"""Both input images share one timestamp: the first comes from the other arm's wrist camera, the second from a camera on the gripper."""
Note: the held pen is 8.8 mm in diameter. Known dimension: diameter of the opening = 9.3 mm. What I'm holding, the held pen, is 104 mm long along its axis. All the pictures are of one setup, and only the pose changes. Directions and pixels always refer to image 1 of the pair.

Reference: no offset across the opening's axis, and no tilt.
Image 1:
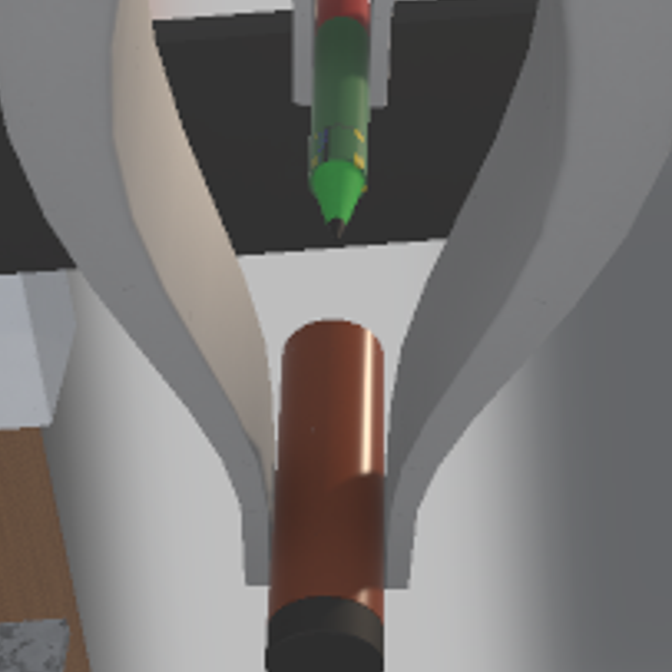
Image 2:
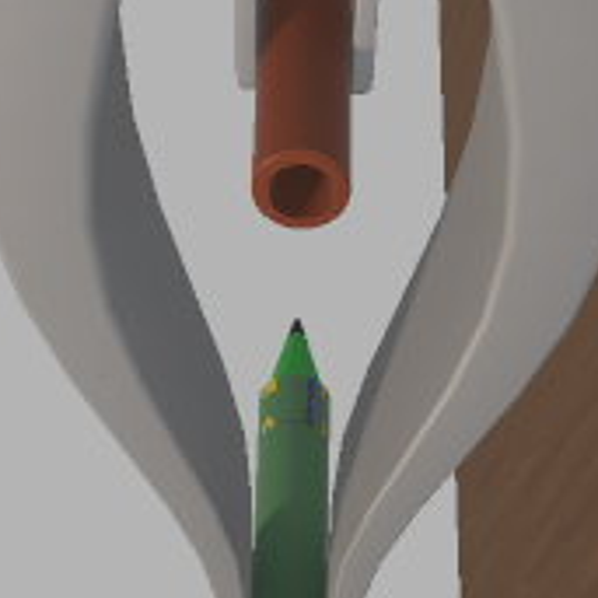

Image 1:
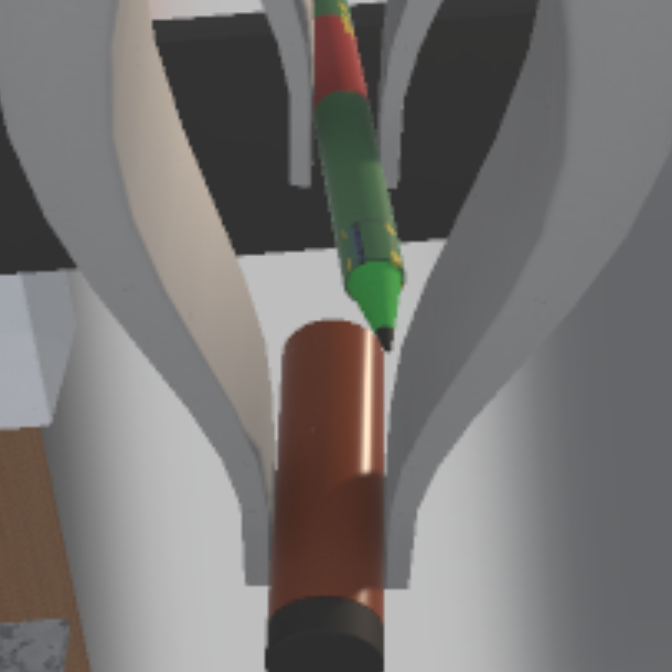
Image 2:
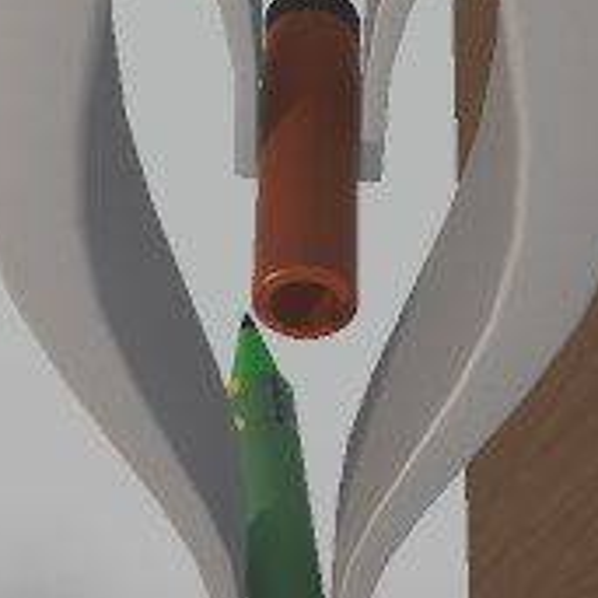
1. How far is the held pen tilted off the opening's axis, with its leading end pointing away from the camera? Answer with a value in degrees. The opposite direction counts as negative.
3
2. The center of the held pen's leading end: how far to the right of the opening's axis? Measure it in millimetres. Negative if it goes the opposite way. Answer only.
7.3
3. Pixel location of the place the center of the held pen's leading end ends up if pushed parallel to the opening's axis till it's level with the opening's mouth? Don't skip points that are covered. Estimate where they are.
(388, 358)
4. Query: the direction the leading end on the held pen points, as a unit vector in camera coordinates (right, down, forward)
[0.13, 0.82, -0.56]

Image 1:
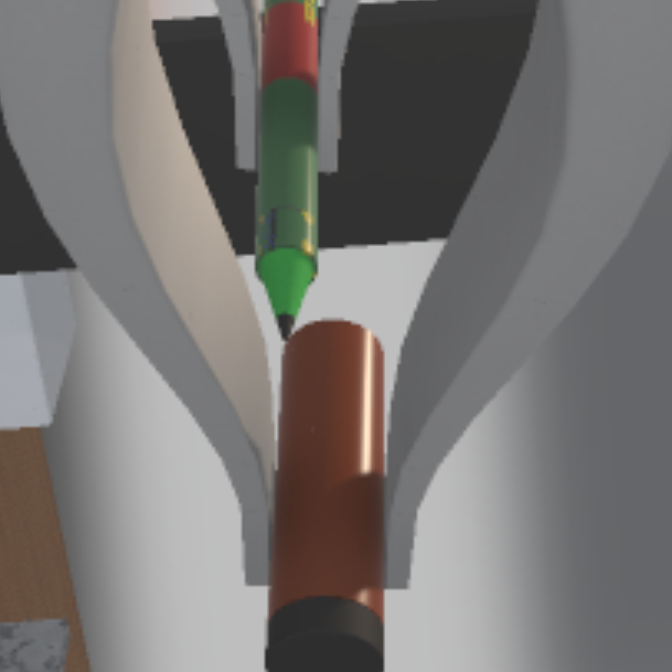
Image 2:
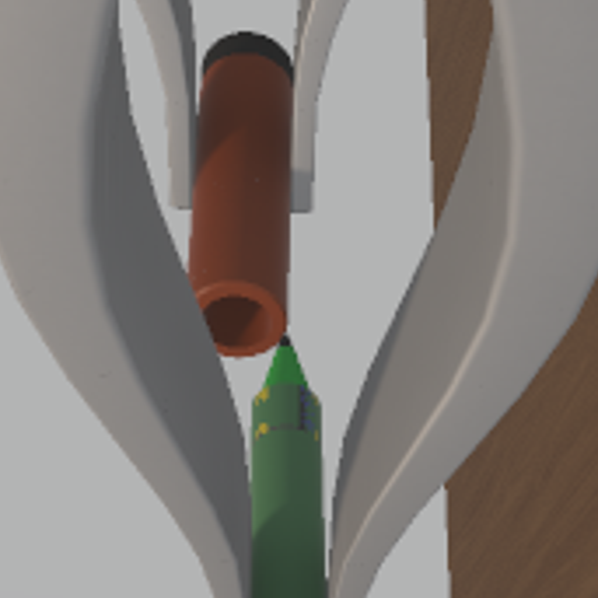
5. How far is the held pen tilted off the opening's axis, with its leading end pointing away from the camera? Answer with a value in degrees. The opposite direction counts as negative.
3
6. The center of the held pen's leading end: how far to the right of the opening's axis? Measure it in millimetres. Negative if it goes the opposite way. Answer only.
-6.5
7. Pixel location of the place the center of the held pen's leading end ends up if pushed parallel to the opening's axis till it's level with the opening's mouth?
(284, 351)
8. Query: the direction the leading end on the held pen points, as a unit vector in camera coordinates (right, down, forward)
[0.01, 0.83, -0.56]

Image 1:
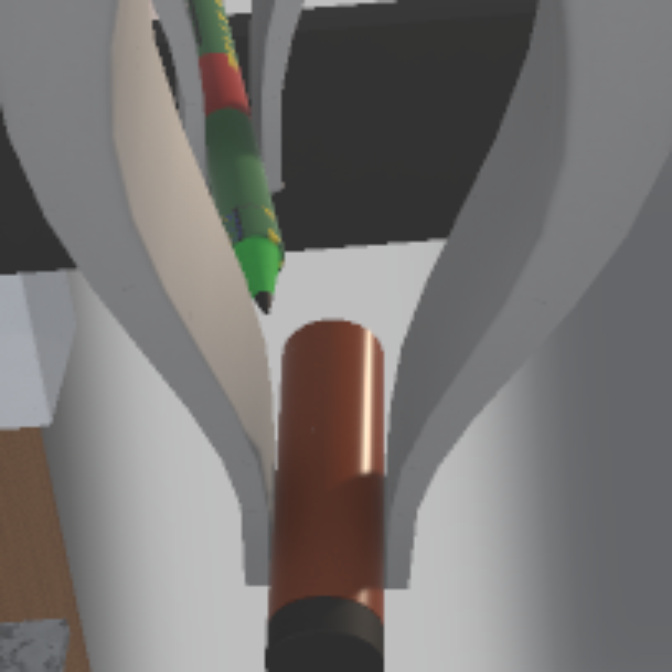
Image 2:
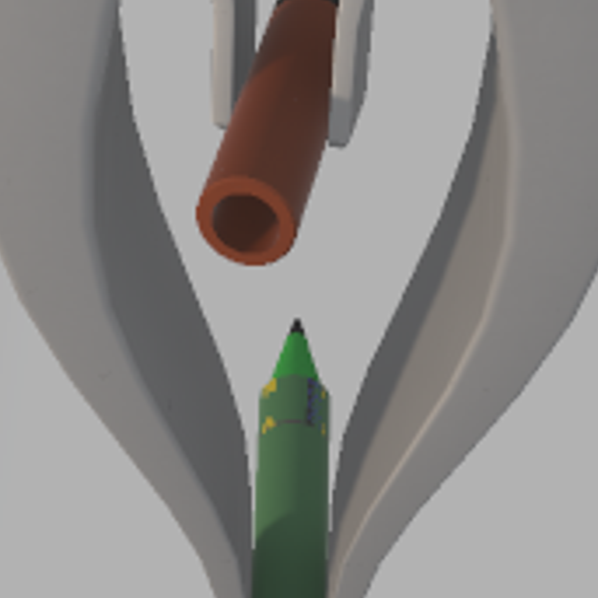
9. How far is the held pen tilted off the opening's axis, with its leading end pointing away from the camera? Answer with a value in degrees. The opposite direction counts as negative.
-7
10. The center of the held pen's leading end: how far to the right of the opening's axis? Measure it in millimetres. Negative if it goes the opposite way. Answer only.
-9.4
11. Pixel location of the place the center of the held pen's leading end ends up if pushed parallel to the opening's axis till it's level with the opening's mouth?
(262, 375)
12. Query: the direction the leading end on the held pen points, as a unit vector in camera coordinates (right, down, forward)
[0.17, 0.72, -0.68]

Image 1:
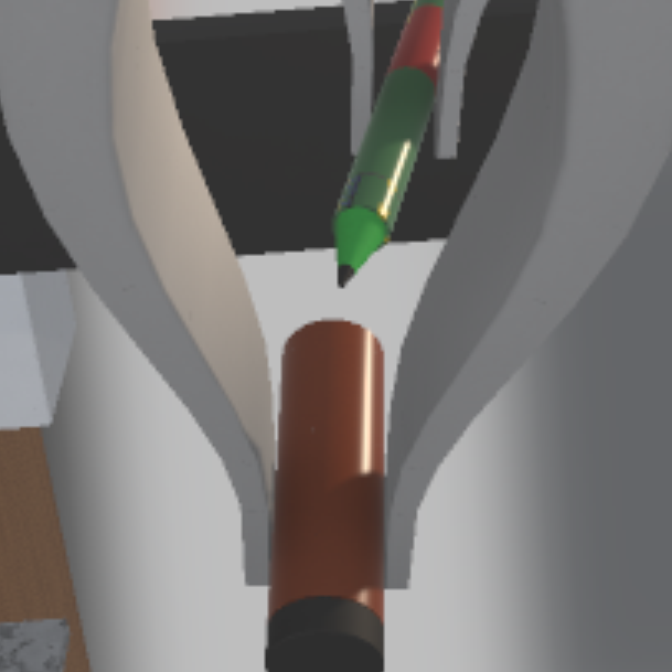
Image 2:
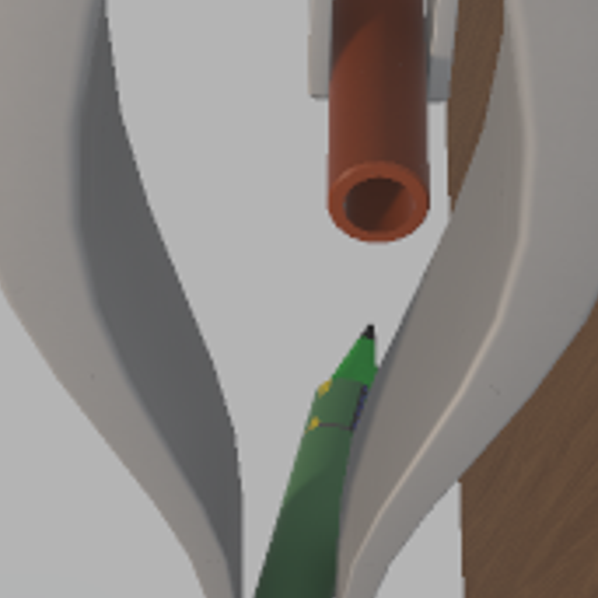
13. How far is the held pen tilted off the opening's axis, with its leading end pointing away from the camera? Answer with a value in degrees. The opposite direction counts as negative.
-1
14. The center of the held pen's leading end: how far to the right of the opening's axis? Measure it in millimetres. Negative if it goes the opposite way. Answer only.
0.8
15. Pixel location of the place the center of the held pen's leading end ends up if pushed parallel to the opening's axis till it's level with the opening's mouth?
(338, 375)
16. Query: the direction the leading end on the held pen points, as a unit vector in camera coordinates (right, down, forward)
[-0.22, 0.76, -0.61]

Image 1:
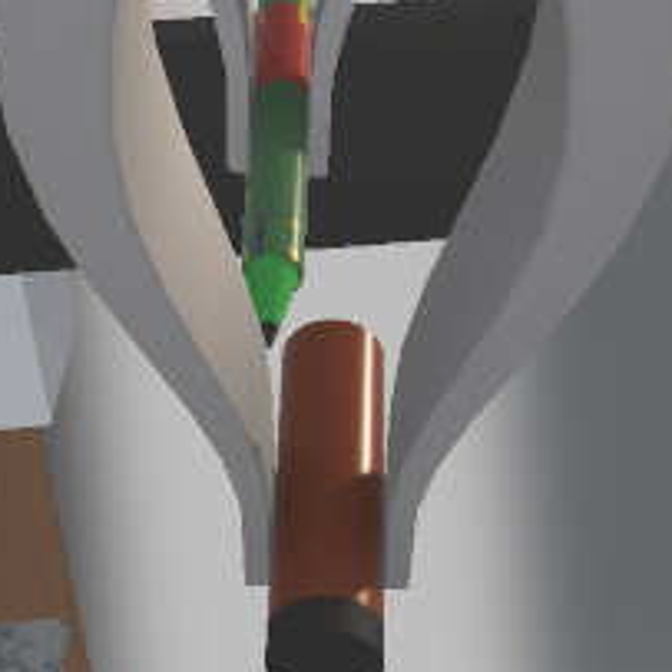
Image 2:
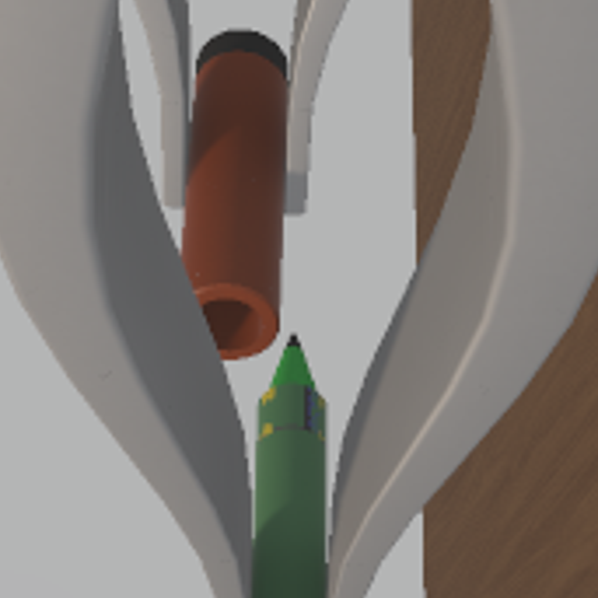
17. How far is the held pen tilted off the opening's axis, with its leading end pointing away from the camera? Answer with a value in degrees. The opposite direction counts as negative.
4
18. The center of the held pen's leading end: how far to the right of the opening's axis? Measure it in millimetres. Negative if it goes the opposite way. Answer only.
-8.6
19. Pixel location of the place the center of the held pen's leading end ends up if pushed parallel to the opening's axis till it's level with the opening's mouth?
(268, 353)
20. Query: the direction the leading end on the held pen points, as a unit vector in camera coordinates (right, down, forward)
[-0.01, 0.83, -0.55]
